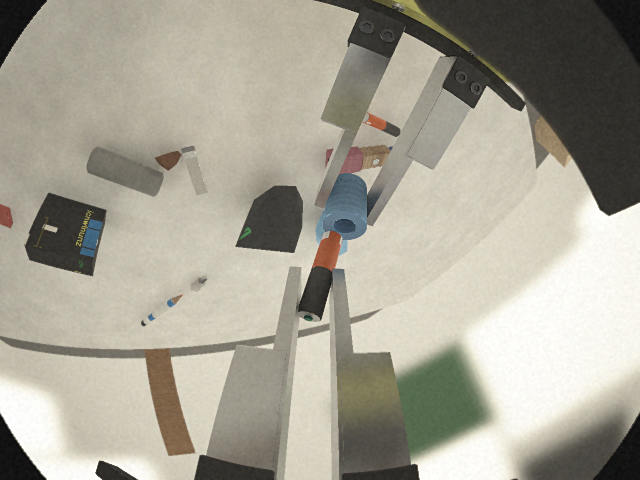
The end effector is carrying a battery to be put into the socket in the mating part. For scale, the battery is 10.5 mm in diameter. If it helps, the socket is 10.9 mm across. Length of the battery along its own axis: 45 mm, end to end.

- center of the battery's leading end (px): [332, 237]
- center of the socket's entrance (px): [344, 227]
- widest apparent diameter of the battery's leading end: 20 px
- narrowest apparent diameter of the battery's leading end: 13 px
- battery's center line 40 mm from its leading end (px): [311, 308]
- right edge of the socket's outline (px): [355, 228]
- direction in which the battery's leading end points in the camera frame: [0.25, -0.73, 0.64]
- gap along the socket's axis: 0.002 m
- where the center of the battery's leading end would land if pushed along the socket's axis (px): [332, 234]
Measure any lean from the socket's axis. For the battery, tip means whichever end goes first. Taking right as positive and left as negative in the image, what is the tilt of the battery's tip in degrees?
7°
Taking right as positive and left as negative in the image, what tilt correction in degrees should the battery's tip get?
-7°
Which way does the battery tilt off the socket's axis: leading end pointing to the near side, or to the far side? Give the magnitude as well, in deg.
far side, 6°
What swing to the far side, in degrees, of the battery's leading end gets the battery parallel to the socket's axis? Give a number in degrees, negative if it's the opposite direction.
-6
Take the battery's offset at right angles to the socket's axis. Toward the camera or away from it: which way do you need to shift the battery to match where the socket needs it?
Toward
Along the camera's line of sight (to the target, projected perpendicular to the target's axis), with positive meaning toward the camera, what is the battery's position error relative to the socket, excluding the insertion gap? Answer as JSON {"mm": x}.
{"mm": -7}
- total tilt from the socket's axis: 9°
